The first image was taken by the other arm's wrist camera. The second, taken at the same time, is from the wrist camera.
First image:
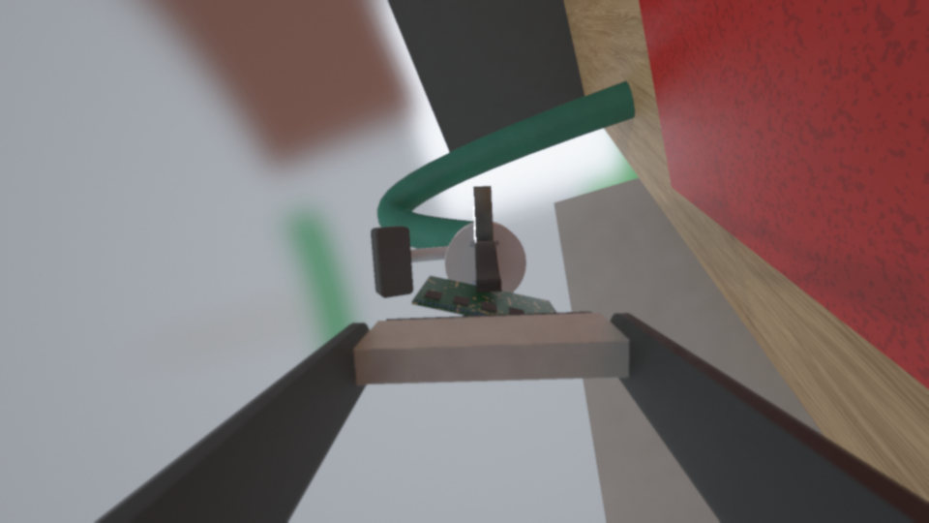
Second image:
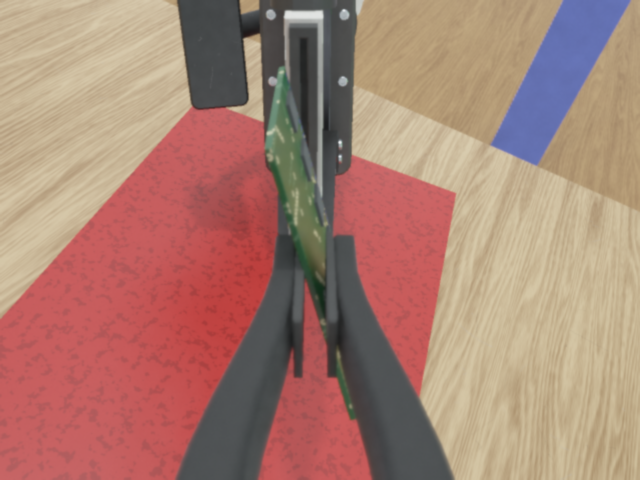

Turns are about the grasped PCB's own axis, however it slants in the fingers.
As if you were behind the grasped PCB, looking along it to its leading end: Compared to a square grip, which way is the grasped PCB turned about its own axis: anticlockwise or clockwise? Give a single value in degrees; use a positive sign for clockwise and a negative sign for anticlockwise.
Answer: -15
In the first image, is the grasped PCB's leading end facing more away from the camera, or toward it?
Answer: toward
